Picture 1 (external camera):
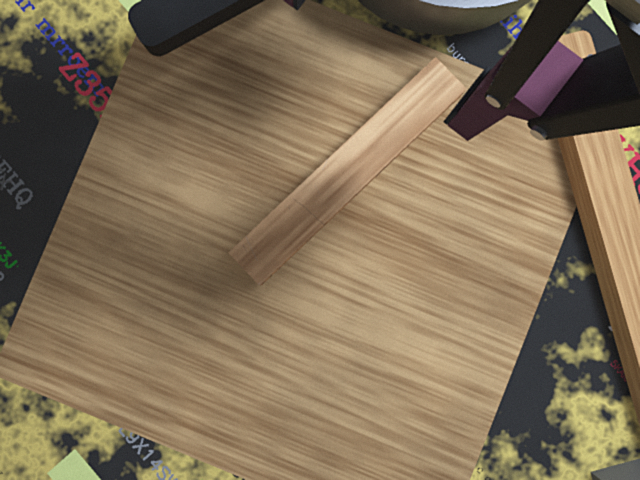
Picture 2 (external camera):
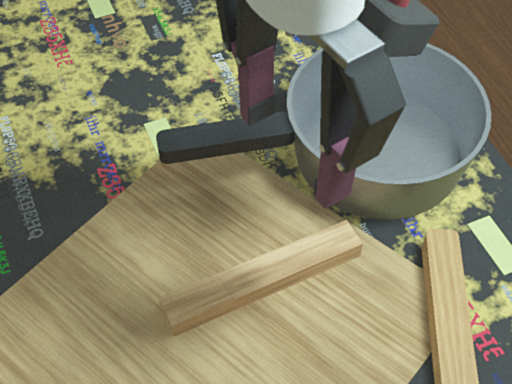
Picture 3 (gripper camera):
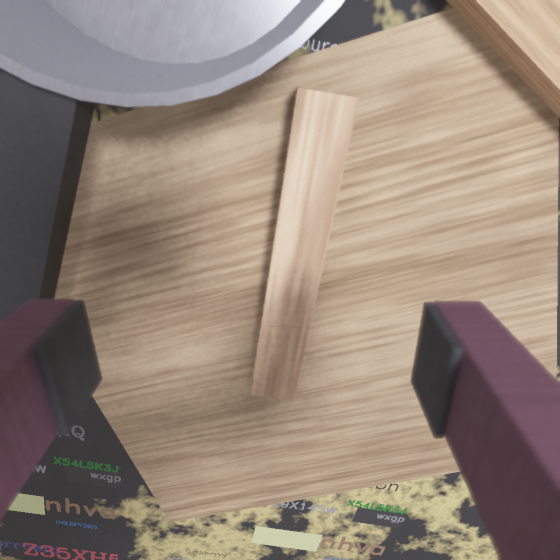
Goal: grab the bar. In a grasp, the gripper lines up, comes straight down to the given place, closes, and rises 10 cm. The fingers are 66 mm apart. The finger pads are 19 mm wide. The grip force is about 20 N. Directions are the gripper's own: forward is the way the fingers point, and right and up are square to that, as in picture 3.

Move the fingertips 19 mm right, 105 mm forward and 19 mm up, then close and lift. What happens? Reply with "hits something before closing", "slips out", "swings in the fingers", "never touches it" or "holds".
holds

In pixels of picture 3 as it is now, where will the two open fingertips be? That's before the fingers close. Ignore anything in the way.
[236, 157] and [397, 157]

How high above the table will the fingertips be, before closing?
10 mm
